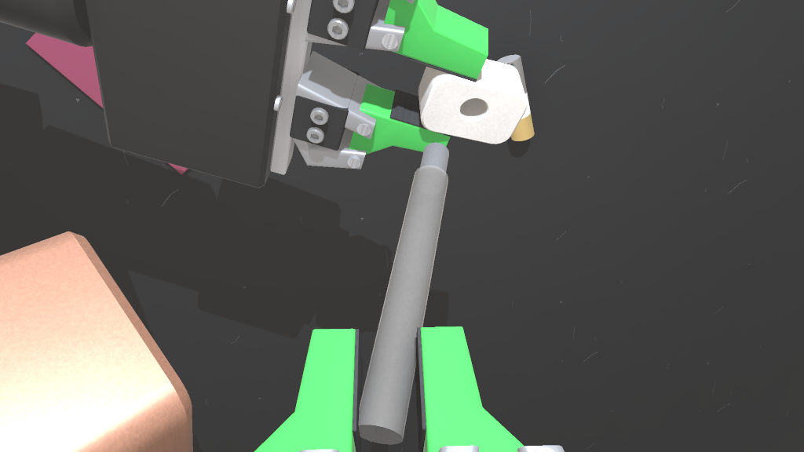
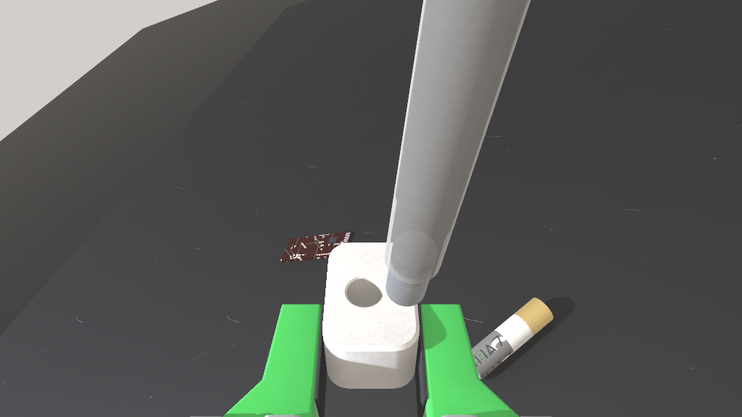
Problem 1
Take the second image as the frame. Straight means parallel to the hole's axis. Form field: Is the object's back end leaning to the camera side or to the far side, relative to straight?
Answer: The back end leans 11° to the camera side.
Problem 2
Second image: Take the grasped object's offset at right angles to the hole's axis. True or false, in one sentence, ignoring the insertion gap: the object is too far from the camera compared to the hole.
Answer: False, it is not too far from the camera.
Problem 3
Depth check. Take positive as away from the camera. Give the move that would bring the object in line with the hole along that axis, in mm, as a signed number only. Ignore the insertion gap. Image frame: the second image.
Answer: +10
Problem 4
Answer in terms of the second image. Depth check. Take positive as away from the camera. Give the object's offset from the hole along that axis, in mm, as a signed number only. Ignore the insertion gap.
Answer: -10
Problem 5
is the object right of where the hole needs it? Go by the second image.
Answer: yes
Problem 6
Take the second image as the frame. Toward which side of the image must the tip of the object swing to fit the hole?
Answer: Right
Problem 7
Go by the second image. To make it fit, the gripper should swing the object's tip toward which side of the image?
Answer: Right
